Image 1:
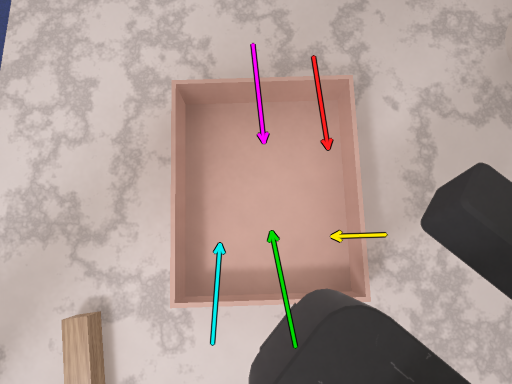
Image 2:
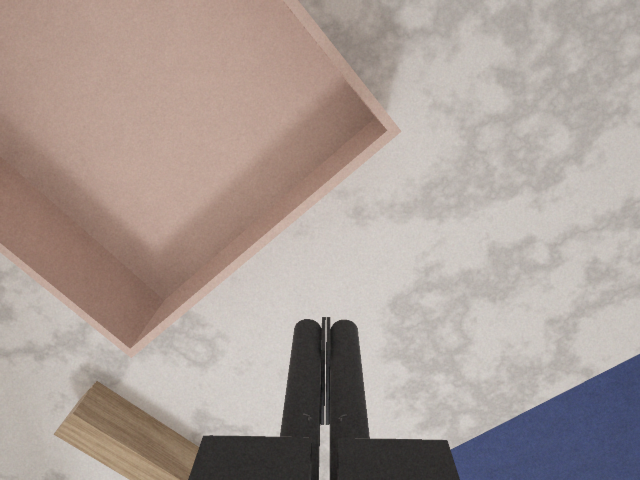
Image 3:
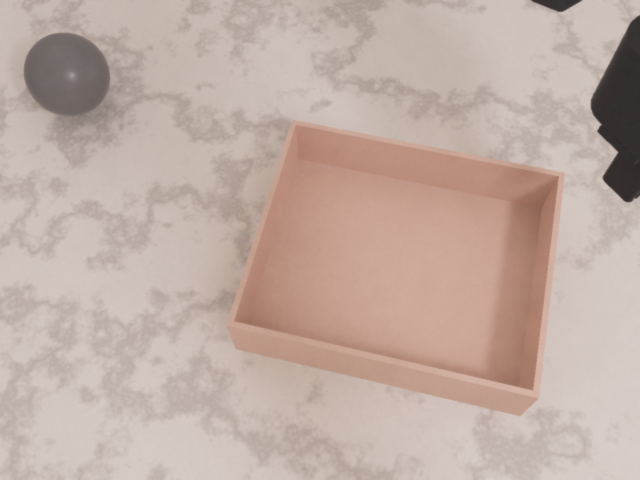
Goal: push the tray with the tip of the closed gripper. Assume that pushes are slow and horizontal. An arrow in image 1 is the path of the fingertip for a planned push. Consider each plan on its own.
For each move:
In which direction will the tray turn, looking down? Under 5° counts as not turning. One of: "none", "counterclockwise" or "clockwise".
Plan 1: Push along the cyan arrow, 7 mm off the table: clockwise
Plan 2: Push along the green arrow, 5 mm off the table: none
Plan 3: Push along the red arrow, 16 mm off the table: clockwise
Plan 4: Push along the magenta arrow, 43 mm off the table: none
